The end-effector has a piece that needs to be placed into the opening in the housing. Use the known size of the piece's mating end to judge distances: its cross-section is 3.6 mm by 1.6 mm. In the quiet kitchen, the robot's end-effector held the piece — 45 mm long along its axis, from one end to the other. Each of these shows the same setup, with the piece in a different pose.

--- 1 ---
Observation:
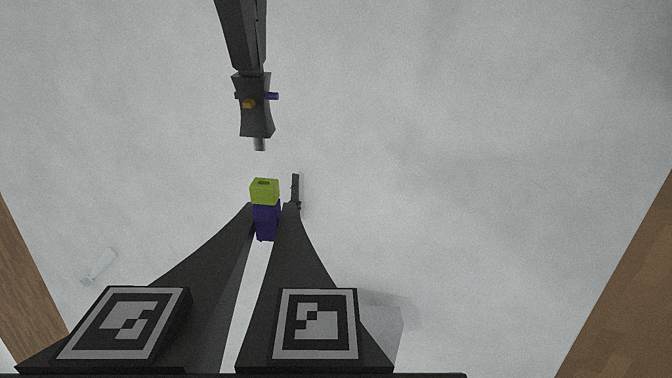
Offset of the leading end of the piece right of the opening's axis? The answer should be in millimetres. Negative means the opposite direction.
0.0
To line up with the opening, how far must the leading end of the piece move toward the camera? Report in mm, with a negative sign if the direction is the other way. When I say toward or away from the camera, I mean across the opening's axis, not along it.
0.0
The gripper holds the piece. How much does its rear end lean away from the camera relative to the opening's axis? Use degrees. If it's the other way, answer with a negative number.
0
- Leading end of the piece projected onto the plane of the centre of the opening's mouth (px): [263, 182]

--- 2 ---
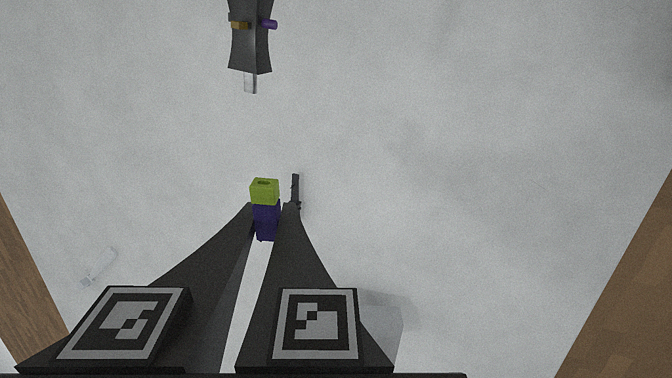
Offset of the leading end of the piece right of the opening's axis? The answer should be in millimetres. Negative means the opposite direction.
-0.8
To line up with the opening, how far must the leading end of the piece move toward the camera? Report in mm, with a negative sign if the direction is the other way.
-2.0
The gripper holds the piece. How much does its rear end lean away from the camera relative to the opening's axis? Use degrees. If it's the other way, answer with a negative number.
2
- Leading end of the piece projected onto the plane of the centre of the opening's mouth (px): [261, 186]

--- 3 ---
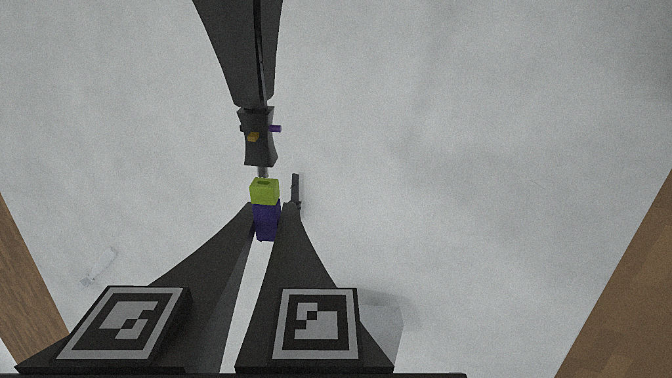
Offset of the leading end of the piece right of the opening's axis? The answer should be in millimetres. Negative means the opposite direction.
0.0
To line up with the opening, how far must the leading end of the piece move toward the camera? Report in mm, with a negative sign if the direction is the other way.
-0.1
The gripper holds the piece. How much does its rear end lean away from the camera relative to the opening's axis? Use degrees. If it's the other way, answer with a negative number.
0
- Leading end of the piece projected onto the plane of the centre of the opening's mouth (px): [263, 182]

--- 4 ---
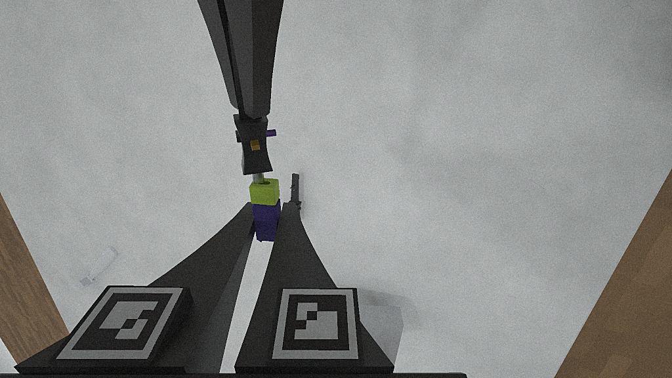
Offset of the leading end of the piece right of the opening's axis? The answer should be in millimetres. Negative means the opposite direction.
-1.5
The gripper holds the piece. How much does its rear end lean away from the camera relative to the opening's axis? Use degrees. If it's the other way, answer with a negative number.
-2
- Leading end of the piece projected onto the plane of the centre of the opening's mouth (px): [258, 182]

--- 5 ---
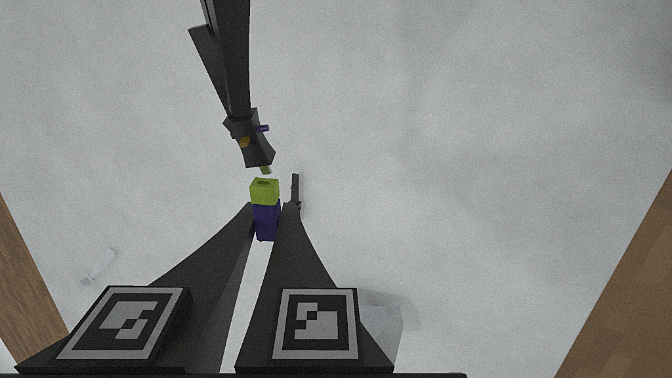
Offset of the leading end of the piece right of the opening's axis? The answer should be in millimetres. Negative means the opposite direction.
1.4
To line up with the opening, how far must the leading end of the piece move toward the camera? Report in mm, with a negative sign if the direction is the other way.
4.6
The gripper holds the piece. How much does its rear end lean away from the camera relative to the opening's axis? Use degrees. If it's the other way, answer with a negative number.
-5
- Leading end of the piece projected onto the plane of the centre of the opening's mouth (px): [267, 174]

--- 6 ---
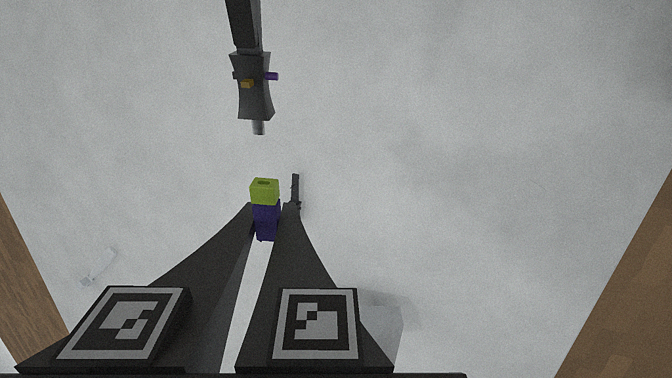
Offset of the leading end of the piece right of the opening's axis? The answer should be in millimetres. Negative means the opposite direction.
0.2
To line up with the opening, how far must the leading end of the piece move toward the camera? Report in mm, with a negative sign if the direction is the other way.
0.1
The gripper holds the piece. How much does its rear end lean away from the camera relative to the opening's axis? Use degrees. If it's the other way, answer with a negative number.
0
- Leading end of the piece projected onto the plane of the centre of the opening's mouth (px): [264, 182]

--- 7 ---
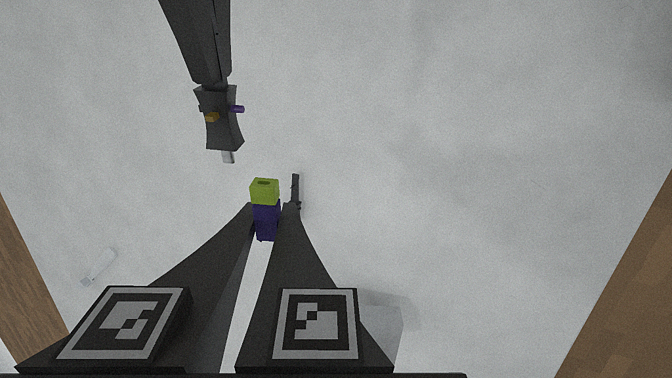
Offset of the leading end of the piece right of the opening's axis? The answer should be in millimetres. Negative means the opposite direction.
-9.2
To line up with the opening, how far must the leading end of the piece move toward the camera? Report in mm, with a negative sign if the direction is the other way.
-0.1
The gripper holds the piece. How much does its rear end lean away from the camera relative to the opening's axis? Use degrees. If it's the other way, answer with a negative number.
0
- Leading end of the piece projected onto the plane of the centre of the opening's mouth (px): [233, 186]

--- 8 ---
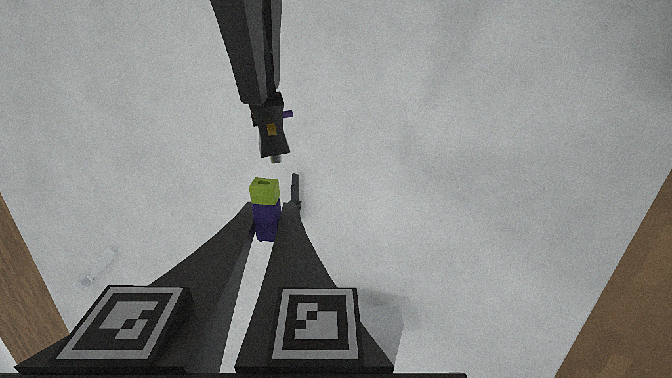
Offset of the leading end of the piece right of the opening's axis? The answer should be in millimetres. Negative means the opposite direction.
4.5
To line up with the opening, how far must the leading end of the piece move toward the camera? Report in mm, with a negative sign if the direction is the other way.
1.5
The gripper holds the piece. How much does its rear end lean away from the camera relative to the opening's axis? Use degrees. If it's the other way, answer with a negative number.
-13
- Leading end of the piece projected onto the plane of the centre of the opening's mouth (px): [278, 178]
